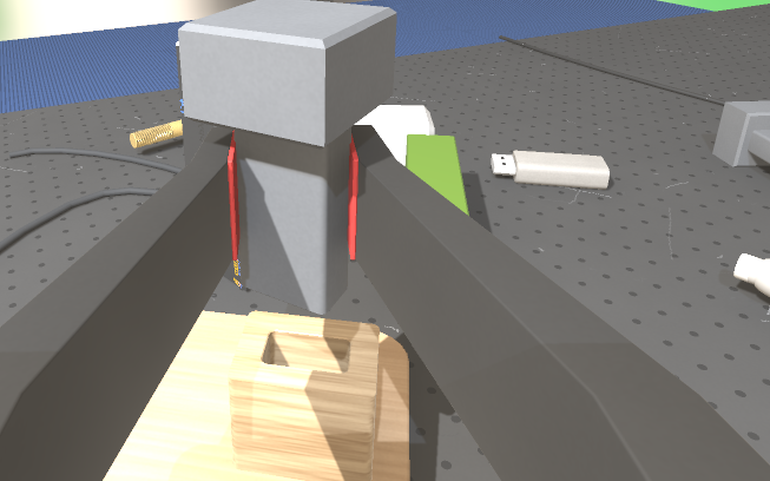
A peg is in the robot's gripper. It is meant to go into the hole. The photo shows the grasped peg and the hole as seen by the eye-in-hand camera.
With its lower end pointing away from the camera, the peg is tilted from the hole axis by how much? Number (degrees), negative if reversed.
0.0

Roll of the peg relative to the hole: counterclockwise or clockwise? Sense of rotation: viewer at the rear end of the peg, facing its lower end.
Clockwise

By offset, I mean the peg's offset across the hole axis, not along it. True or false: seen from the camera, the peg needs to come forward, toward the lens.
False

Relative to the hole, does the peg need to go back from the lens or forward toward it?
Back from the lens, 14.5 mm.

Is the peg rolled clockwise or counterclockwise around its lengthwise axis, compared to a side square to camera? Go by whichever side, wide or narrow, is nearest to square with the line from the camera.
Clockwise

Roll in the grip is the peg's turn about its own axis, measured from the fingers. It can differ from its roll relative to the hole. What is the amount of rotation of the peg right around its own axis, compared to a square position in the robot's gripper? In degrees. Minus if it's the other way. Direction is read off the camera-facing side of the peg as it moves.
-30.9
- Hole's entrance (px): (306, 350)
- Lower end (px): (293, 288)
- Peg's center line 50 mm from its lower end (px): (290, 30)
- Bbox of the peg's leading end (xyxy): [243, 263, 344, 316]
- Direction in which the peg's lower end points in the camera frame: [0.03, 0.93, 0.37]
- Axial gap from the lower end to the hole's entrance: 27.4 mm
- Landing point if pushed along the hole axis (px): (295, 398)
